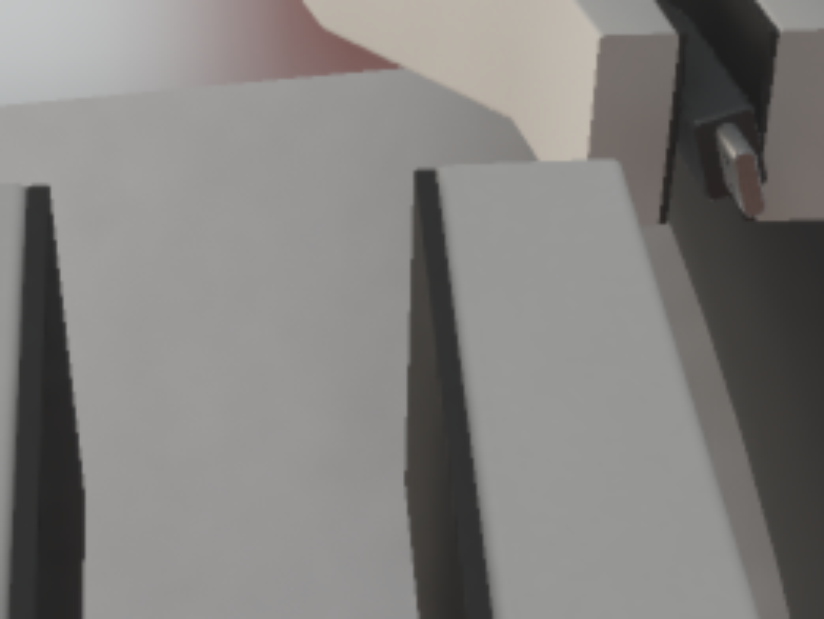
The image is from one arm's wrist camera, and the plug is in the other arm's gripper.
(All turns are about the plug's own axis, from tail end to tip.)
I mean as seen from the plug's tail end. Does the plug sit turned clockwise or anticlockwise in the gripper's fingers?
Clockwise
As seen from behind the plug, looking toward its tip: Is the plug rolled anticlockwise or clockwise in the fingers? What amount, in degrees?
17.2 degrees clockwise
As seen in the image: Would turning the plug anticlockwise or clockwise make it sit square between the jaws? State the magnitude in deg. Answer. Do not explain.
17.2 degrees clockwise
